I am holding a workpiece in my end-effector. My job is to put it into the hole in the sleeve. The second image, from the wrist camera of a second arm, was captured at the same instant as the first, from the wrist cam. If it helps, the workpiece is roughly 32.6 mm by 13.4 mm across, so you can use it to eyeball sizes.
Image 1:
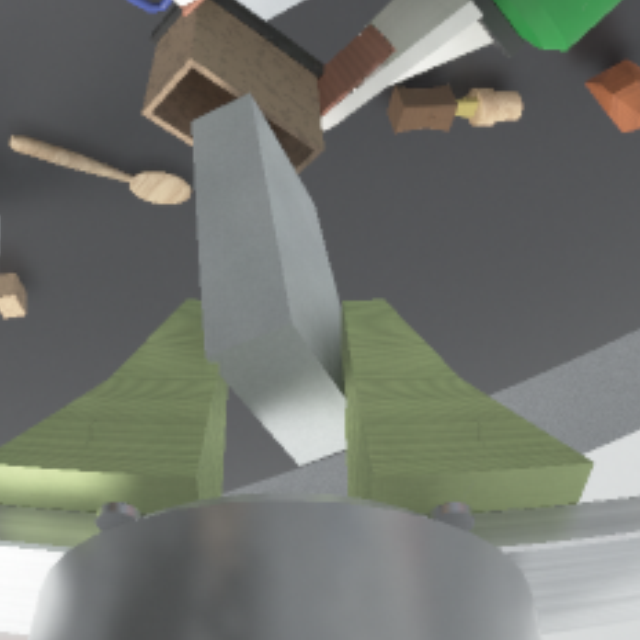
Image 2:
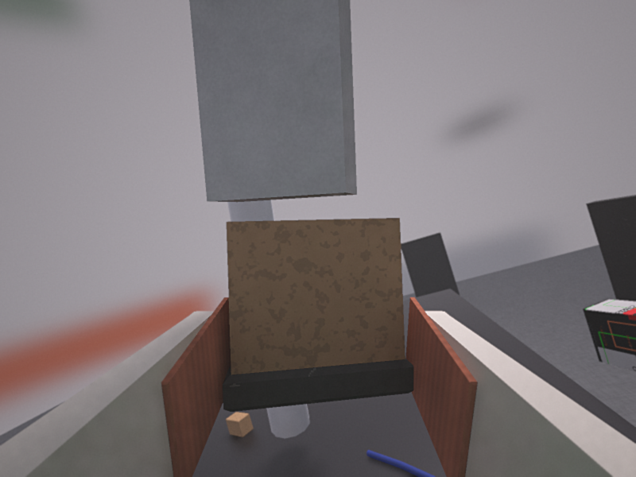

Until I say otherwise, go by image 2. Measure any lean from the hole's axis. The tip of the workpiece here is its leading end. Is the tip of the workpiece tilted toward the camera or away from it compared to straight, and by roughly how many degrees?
Away from the camera, 7°
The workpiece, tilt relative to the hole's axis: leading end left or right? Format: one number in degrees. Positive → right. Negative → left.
1
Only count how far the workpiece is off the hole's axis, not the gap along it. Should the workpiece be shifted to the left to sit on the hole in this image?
No
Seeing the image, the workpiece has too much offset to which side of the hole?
The left
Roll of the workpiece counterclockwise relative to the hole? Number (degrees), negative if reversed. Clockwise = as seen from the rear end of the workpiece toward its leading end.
-25
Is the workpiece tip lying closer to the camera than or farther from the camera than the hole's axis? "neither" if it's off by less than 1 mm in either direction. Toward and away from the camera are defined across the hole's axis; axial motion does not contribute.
neither
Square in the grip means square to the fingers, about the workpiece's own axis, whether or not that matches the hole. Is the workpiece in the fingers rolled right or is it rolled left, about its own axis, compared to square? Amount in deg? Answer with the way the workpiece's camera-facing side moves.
25° right
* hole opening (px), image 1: [234, 132]
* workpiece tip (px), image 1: [255, 164]
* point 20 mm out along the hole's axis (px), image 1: [231, 191]
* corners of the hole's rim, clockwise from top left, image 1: [191, 66], [315, 150], [271, 190], [150, 113]
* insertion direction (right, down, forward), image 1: [-0.02, -0.63, 0.77]
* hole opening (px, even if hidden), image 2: [311, 223]
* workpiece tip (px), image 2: [283, 198]
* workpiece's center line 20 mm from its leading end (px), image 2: [278, 109]
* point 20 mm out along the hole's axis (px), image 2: [308, 139]
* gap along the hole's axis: 6.1 mm
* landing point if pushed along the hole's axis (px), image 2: [284, 224]
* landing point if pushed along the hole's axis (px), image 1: [256, 147]
